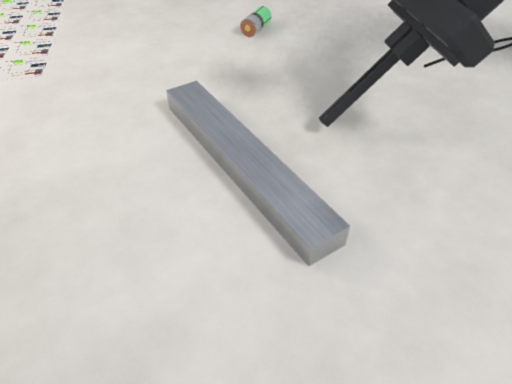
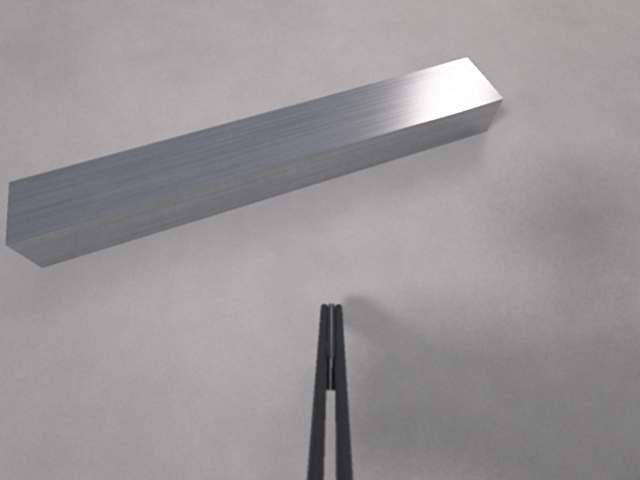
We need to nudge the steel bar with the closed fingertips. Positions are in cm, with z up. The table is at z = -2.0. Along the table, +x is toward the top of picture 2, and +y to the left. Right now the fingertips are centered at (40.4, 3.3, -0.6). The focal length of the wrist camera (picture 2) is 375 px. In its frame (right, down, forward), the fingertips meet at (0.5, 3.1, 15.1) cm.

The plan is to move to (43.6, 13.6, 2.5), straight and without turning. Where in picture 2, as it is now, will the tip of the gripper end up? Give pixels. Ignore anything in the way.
(57, 210)

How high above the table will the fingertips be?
4.5 cm

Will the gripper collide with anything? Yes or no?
No
